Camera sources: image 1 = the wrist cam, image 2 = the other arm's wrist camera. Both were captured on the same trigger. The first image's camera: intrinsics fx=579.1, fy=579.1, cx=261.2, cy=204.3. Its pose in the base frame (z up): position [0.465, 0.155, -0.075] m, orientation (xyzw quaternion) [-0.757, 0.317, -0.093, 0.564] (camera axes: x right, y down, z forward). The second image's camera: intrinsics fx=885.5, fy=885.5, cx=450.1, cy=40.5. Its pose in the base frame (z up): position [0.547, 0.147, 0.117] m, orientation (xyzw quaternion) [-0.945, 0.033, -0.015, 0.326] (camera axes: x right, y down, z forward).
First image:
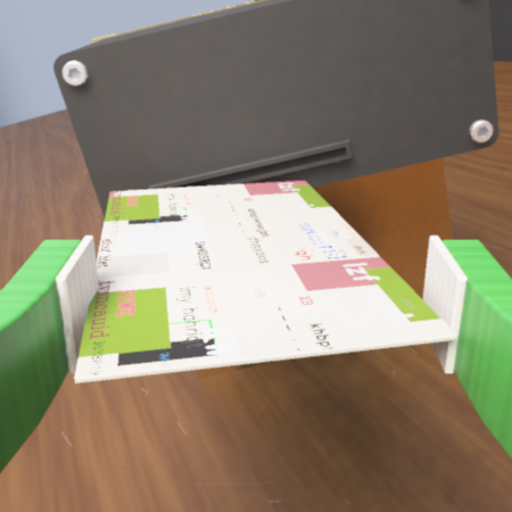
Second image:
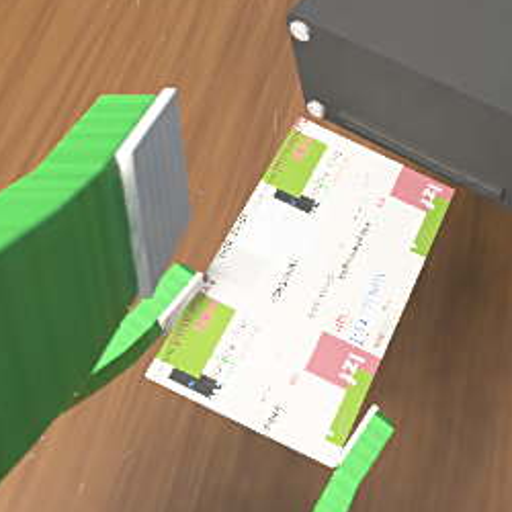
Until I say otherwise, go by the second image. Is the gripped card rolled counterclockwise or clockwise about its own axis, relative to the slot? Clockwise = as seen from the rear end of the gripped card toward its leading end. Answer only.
Clockwise
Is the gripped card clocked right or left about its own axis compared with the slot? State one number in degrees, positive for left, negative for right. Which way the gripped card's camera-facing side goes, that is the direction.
-12.5
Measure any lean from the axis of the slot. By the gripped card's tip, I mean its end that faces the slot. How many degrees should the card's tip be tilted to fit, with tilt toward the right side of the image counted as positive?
7.3°
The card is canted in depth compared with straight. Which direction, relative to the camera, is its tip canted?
Away from the camera
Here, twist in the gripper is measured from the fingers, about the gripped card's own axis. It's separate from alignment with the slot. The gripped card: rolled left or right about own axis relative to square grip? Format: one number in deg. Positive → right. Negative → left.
-0.3
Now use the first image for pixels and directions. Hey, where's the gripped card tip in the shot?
(210, 187)
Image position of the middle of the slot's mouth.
(251, 172)
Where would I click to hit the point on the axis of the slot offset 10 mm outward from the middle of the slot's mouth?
(252, 183)
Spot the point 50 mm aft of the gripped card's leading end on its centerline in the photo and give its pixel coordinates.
(238, 257)
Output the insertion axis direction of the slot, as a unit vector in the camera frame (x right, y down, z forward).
[-0.06, -0.34, 0.94]
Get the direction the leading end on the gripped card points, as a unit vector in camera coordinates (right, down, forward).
[-0.19, -0.30, 0.93]
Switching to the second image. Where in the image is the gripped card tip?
(376, 153)
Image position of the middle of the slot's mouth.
(416, 157)
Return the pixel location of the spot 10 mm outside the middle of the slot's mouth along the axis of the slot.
(400, 182)
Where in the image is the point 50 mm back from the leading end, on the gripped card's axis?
(303, 296)
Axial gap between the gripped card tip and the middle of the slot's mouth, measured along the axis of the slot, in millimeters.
4.8 mm
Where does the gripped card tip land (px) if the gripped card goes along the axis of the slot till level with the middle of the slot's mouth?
(384, 141)
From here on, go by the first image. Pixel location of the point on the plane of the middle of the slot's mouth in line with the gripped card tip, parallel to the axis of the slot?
(210, 182)
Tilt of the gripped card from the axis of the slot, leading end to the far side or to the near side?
Far side
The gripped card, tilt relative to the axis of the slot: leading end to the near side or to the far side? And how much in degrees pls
Far side, 1.9°
